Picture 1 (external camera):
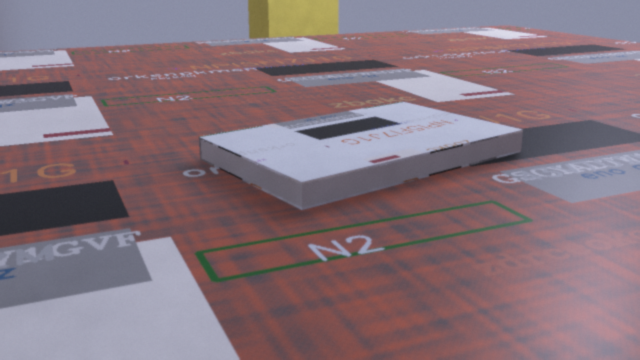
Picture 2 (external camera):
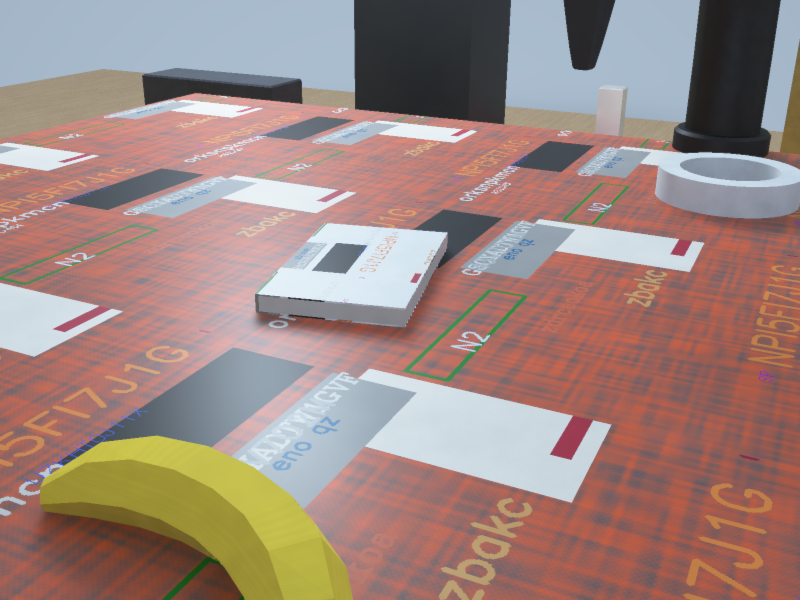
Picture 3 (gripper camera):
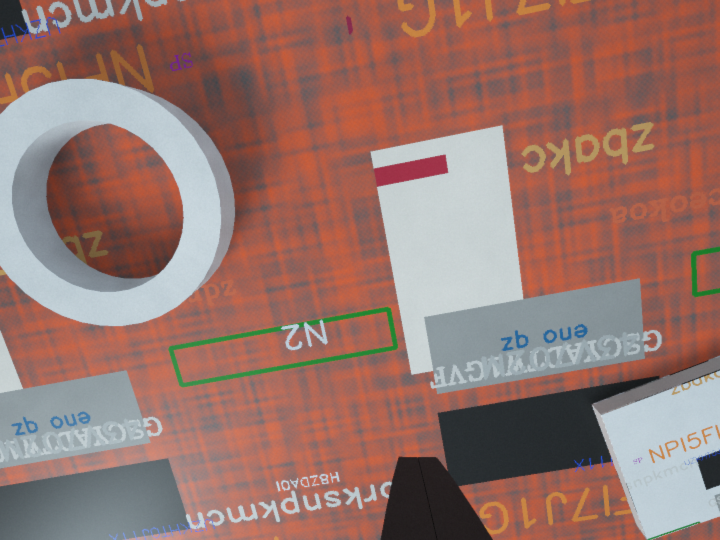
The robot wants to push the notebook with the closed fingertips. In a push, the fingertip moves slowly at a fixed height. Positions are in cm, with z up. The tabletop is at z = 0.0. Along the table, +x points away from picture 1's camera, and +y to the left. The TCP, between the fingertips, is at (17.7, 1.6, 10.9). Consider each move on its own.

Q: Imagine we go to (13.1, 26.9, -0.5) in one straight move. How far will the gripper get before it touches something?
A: About 24.1 cm

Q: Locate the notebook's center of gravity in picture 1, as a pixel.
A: (362, 144)

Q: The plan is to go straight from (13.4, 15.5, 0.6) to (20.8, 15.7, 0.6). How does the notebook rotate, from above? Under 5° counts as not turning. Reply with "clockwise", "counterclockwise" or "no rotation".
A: counterclockwise

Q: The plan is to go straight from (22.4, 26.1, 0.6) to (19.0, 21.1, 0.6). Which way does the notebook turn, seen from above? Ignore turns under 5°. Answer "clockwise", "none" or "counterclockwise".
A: none

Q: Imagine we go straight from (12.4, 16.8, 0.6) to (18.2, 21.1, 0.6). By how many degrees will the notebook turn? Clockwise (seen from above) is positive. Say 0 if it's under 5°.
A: 19

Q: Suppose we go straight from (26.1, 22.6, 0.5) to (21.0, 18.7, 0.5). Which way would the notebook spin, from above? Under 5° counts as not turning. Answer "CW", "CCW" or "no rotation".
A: CW

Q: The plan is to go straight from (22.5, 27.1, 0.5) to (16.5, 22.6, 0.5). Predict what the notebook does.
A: It slides, and turns counterclockwise by about 30° (seen from above).
